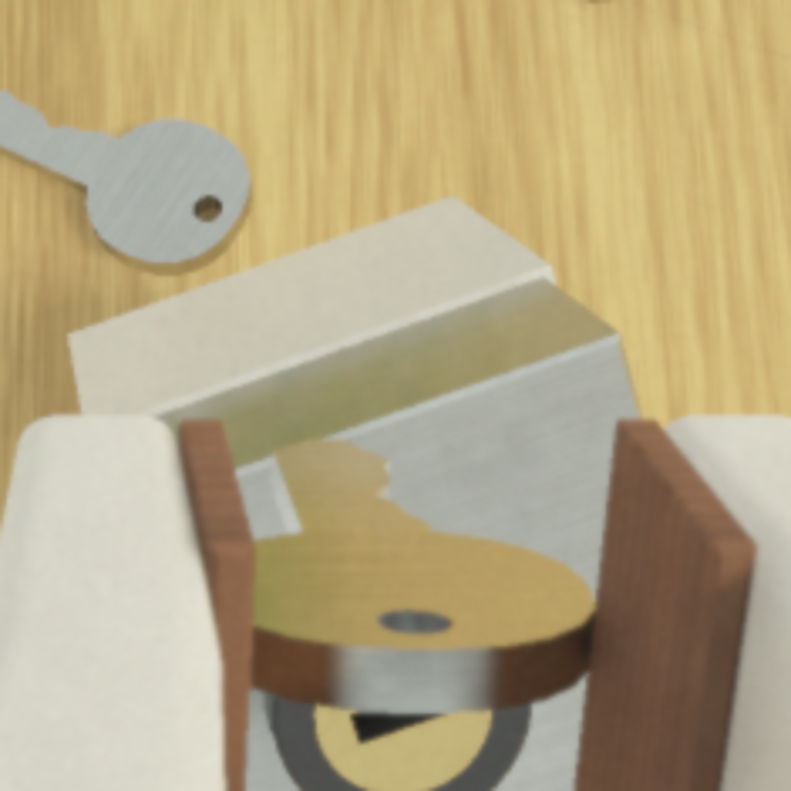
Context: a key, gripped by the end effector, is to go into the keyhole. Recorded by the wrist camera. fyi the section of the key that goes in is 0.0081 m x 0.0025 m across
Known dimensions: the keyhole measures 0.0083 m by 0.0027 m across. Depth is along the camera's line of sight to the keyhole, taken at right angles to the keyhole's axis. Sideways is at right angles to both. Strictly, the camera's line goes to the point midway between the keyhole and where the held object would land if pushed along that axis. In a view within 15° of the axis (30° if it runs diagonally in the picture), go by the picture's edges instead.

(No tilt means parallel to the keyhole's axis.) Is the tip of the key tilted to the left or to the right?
The tip is tilted to the right.

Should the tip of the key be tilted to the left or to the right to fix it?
The tip should be tilted to the left.

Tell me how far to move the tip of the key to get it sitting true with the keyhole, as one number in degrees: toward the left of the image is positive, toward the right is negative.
2°

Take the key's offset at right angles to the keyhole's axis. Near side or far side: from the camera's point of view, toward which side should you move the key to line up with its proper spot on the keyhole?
Far side

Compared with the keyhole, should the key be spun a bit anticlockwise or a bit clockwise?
anticlockwise

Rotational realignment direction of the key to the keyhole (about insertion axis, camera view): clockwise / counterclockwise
counterclockwise

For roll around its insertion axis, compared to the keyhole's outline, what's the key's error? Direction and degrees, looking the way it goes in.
Clockwise 20°
